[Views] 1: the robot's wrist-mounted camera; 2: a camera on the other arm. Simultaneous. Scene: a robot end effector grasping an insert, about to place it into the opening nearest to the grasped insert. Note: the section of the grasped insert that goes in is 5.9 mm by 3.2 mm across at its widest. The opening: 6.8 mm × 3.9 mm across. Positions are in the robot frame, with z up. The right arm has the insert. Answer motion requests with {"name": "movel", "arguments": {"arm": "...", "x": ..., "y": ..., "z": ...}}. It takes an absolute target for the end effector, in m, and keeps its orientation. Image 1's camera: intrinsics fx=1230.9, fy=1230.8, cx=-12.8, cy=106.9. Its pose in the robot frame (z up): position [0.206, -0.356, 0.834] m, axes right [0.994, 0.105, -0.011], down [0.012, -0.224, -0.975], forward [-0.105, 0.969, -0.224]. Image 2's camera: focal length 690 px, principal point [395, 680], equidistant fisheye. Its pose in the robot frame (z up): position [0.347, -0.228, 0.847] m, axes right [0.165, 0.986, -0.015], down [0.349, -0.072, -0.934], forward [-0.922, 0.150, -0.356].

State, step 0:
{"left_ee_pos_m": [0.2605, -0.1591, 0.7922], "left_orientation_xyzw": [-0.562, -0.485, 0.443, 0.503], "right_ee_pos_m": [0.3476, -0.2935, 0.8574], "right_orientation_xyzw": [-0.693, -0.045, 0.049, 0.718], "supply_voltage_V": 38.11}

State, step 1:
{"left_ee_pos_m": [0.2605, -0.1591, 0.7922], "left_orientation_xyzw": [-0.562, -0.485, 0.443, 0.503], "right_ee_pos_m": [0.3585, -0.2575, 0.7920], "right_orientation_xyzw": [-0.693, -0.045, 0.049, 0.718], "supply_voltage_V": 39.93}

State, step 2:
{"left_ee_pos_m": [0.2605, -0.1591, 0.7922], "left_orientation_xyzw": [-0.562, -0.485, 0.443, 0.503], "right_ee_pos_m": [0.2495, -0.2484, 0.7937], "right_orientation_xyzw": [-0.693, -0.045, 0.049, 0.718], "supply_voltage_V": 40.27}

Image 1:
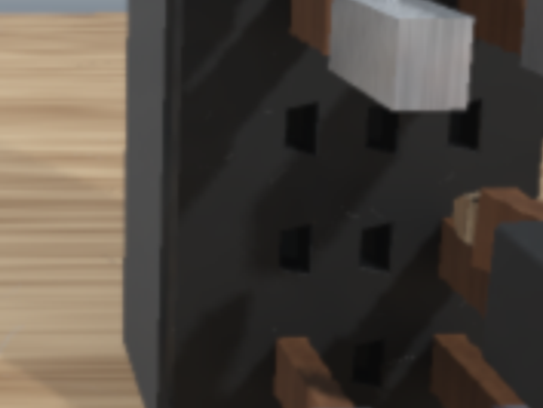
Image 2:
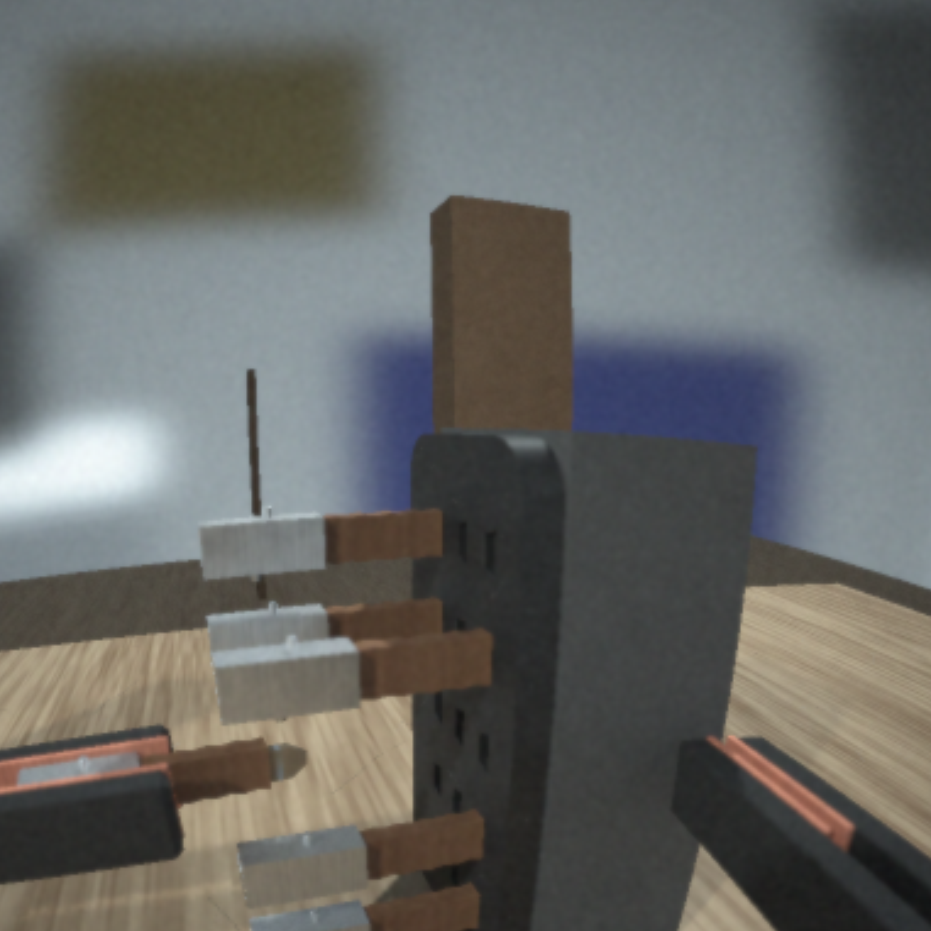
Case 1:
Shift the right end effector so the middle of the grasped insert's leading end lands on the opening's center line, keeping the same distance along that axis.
{"name": "movel", "arguments": {"arm": "right", "x": 0.2506, "y": -0.2483, "z": 0.7958}}
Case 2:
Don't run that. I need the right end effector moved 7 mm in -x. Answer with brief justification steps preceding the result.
Now at [0.2495, -0.2484, 0.7937]
Move by [-0.0070, 0.0000, 0.0000]
x: 0.2495 - 0.0070 = 0.2425
y: -0.2484 + 0.0000 = -0.2484
z: 0.7937 + 0.0000 = 0.7937
So: {"name": "movel", "arguments": {"arm": "right", "x": 0.2425, "y": -0.2484, "z": 0.7937}}
